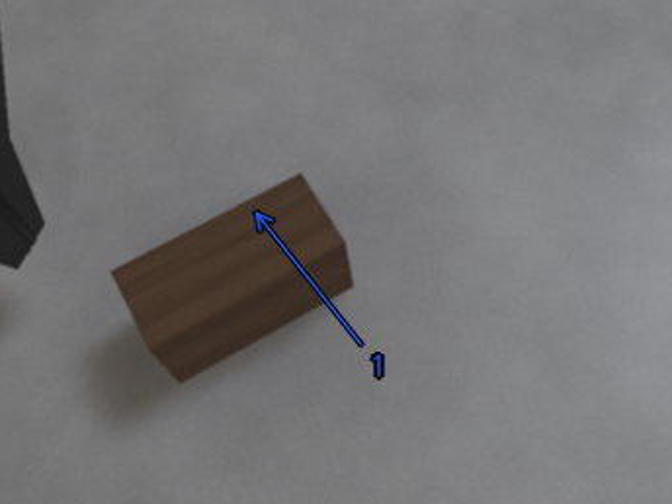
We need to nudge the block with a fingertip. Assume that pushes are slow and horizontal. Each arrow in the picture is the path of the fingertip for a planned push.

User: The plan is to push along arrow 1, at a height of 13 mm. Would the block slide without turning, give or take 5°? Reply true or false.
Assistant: false
